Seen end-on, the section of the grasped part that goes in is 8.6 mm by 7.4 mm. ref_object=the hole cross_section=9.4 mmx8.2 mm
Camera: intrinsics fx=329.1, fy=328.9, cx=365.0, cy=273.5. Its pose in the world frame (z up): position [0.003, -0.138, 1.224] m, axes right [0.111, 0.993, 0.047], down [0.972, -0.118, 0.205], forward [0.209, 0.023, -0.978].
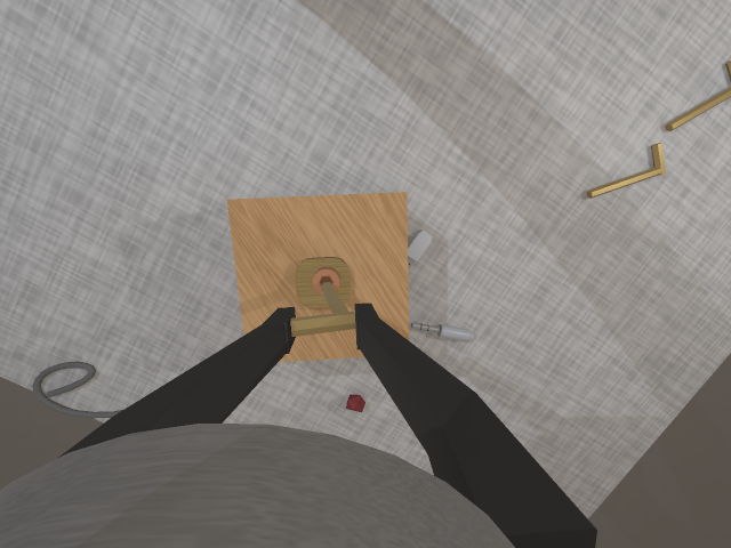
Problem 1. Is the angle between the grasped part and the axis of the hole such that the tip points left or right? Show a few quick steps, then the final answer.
Tip at (326, 287)
50 mm back along its center line: (338, 307)
If it were straight, that would be at (320, 310)
The difference has a component of 17.8 px right
At about 1.87 px/mm, that's 17.8 / 1.87 = 9.5 mm
Its tail end leans asin(9.5 / 50) = 11° that way, so its tip points left
So: left
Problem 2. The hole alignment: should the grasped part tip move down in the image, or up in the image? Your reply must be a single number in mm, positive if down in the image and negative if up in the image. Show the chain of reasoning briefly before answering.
Tip at (326, 287), hole at (326, 282)
Gap along the axis ≈ 4.5 mm
Pushed straight in, it lands at (327, 285)
Its miss has a component of 3.0 px down in the image
Scale that way ≈ 1.4 px/mm
Offset = 3.0 / 1.4 = 2.1 mm
So: -2.1
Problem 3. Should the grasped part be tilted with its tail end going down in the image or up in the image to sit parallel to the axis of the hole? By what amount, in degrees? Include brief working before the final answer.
Tip at (326, 287)
50 mm back along its center line: (338, 307)
If it were straight, that would be at (320, 310)
The difference has a component of 1.6 px up in the image
At about 1.78 px/mm, that's 1.6 / 1.78 = 0.9 mm
Its tail end leans asin(0.9 / 50) = 1° that way, so its tip points down in the image
So: 1° down
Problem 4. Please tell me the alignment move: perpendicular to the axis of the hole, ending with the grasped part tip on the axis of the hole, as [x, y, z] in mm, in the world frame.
[-2.2, -0.5, 0.0]
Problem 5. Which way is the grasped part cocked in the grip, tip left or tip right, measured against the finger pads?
left
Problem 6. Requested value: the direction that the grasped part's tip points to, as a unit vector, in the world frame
[0.00, -0.19, -0.98]
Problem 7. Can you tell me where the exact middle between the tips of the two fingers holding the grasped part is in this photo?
(325, 318)
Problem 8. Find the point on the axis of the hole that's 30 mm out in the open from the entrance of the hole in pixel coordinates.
(322, 294)
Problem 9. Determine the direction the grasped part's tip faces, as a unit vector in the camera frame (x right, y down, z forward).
[-0.24, -0.18, 0.95]
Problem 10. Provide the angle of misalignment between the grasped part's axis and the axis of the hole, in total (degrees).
11
